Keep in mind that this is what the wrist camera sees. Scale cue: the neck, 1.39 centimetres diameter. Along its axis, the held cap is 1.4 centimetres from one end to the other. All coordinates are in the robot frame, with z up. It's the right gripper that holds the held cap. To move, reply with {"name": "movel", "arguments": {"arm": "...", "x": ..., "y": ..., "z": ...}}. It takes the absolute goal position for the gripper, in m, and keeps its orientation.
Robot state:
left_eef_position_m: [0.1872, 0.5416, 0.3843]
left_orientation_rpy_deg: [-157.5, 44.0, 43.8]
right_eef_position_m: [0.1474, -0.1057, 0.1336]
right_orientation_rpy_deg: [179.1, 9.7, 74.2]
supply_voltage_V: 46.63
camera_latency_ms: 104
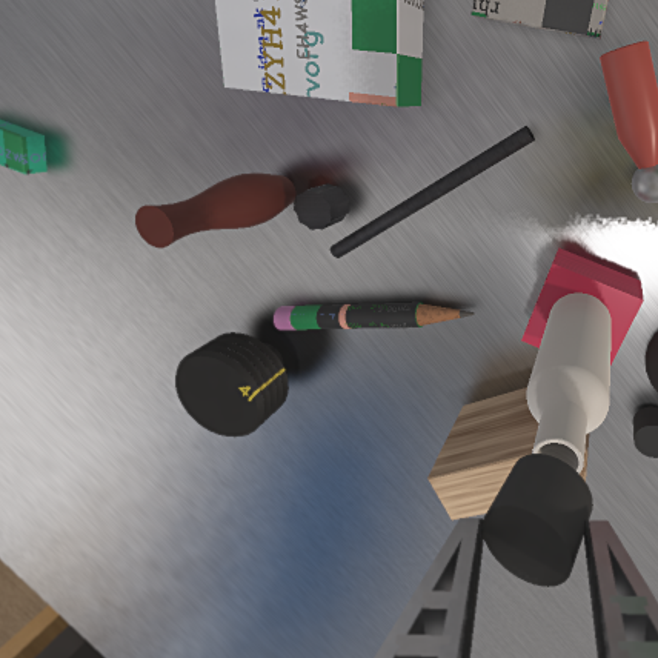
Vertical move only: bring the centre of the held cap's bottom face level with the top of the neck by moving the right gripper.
{"name": "movel", "arguments": {"arm": "right", "x": 0.1474, "y": -0.1057, "z": 0.1117}}

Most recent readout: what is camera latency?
104 ms
